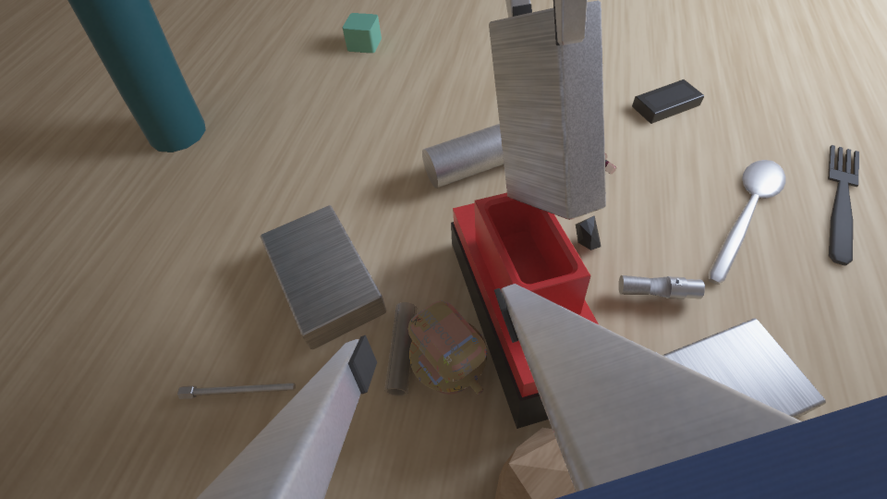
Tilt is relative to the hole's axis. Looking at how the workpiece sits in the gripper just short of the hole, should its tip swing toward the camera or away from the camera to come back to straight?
Its tip should swing 24° away from the camera.
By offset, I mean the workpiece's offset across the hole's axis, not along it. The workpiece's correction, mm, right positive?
-10.2 mm
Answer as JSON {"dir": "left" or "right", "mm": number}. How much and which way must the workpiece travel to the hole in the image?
{"dir": "left", "mm": 10.2}
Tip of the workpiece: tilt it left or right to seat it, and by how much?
Left by 11°
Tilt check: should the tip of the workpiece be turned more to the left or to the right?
left
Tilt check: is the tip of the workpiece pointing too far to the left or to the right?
right
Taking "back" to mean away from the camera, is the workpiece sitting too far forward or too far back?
too far back
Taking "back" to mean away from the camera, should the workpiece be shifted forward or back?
forward
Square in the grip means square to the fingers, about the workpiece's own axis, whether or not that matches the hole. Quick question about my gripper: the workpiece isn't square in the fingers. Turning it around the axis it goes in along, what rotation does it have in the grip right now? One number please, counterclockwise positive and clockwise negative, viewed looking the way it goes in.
18°
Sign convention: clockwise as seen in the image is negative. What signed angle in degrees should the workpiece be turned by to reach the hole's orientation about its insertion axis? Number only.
-14
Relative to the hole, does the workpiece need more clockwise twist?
Yes.
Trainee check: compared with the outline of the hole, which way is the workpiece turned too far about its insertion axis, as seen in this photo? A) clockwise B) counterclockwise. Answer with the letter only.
B
